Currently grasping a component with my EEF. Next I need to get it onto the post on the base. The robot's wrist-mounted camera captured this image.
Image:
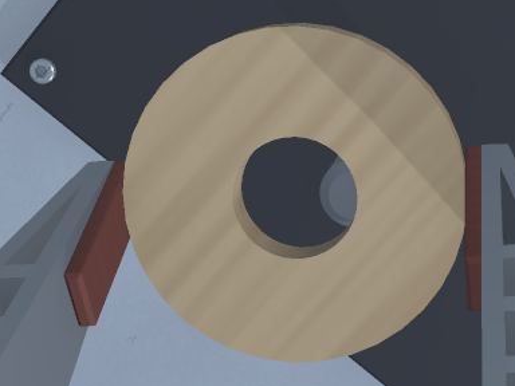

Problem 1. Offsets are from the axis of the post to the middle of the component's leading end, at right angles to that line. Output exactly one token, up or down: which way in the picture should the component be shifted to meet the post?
down
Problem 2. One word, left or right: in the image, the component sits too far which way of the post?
left
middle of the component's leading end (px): (301, 188)
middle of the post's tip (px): (352, 196)
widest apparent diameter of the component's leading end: 333 px
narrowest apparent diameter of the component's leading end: 320 px
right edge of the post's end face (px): (377, 196)
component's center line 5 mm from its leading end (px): (295, 198)
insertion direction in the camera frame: [0.02, -0.17, 0.98]
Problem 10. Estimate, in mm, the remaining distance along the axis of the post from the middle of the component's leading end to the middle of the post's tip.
Unclear from nearly end-on: roughly 0 to 8 mm. A look from the side would help.
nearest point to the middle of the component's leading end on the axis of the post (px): (347, 206)
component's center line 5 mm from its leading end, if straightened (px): (294, 198)
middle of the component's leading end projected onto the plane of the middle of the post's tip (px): (309, 178)
